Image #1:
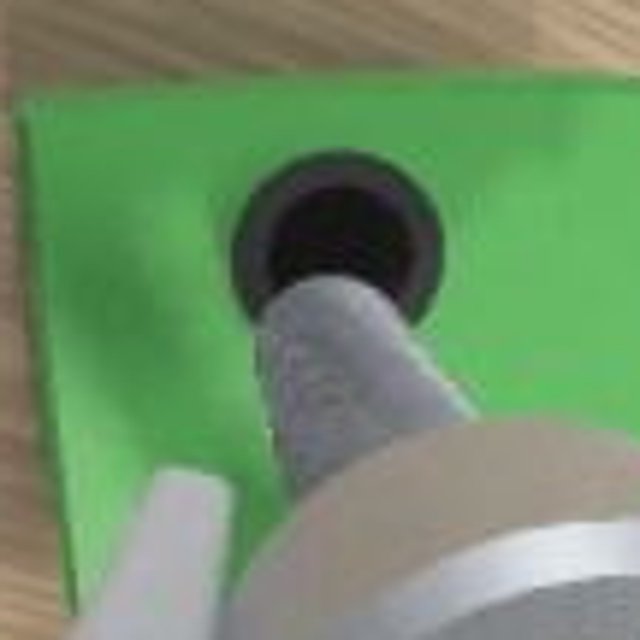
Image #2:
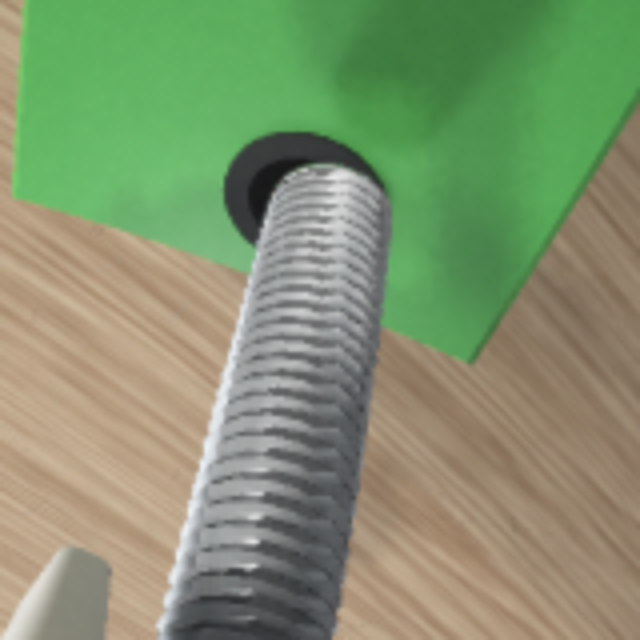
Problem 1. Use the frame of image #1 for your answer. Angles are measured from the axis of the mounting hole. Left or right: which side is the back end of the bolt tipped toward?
Left

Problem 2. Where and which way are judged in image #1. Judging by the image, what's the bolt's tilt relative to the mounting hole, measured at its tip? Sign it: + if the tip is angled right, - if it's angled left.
6°

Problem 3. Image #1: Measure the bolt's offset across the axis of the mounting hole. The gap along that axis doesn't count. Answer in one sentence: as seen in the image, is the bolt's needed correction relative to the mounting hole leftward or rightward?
Its needed correction is rightward.

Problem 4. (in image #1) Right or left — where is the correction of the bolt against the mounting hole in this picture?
Right

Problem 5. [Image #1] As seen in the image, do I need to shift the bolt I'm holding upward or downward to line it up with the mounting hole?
upward
